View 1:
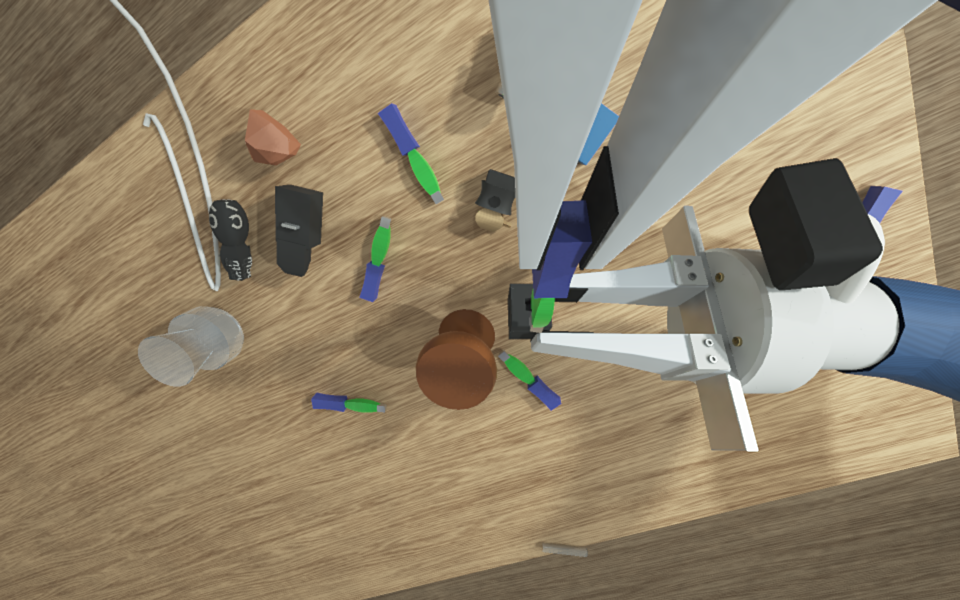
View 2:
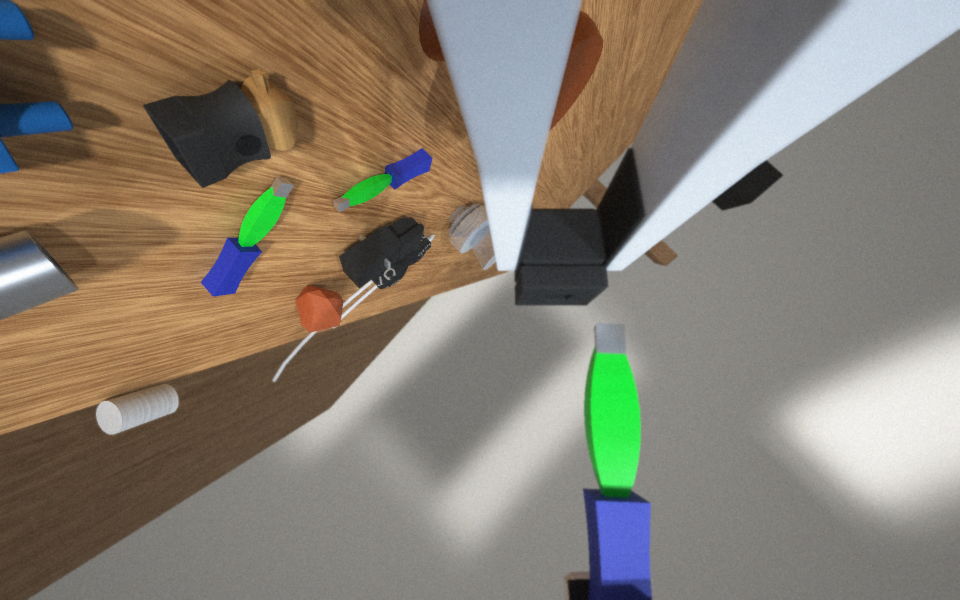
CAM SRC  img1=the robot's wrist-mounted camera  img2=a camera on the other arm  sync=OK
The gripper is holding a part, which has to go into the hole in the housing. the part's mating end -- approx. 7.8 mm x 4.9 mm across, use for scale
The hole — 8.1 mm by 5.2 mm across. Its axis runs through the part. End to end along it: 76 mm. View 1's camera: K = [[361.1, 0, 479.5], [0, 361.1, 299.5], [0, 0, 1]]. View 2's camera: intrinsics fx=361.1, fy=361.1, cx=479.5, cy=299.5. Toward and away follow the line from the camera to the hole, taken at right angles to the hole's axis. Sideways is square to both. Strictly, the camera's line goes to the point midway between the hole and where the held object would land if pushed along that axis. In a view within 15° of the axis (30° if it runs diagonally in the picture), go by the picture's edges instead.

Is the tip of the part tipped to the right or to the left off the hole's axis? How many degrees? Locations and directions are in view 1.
2 degrees right
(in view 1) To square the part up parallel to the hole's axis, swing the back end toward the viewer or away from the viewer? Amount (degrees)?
2 degrees toward
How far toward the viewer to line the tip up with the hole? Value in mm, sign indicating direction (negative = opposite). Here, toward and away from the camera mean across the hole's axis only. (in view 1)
-12
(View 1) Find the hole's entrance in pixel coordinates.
[530, 304]
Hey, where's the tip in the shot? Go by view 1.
[535, 325]
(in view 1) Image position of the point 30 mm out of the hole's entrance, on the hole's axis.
[539, 277]
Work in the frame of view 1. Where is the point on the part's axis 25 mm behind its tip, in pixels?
[542, 302]
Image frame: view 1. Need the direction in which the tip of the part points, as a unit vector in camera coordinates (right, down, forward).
[0.03, 0.41, 0.91]
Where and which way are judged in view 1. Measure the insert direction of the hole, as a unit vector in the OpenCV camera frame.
[0.02, 0.38, 0.93]
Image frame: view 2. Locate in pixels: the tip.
[607, 325]
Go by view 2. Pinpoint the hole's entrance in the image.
[557, 297]
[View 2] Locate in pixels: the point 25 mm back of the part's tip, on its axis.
[611, 419]
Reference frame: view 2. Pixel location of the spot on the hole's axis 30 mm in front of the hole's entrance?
[563, 407]
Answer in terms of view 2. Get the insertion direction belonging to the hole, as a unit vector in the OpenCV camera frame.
[0.00, -0.97, 0.26]
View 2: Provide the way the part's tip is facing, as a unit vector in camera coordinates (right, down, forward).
[0.04, -0.97, 0.24]
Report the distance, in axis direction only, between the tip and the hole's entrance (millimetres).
8
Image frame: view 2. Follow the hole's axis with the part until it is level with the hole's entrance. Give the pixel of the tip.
[604, 297]
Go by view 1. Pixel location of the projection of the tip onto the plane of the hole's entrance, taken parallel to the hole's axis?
[533, 330]
